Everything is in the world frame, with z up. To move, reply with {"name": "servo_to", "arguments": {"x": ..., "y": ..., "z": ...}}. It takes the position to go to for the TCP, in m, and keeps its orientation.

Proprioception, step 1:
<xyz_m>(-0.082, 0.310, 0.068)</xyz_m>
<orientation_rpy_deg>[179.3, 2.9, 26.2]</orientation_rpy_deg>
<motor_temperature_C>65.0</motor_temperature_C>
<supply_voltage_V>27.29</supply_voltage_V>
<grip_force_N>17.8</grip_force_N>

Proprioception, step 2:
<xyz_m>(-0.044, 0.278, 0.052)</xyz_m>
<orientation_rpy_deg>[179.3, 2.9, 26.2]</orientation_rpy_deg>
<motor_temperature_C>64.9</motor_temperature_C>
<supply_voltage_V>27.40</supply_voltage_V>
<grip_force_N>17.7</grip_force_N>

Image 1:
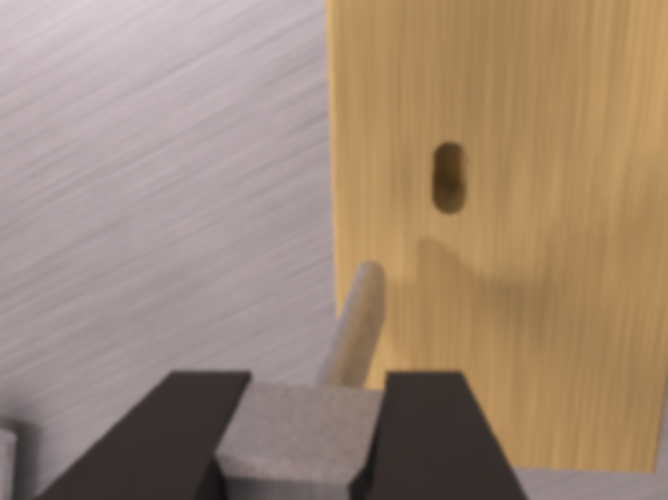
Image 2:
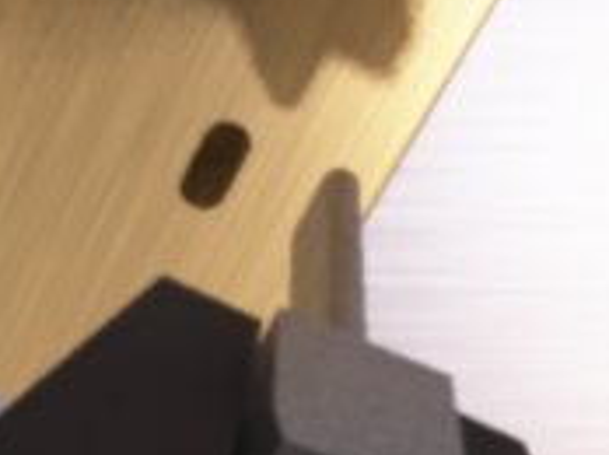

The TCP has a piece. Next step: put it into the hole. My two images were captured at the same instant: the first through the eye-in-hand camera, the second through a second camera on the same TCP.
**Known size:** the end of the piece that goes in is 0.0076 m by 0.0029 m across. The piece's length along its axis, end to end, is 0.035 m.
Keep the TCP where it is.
{"name": "servo_to", "arguments": {"x": -0.044, "y": 0.278, "z": 0.052}}
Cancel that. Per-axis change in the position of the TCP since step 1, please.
(0.038, -0.032, -0.016)
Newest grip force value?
17.7 N
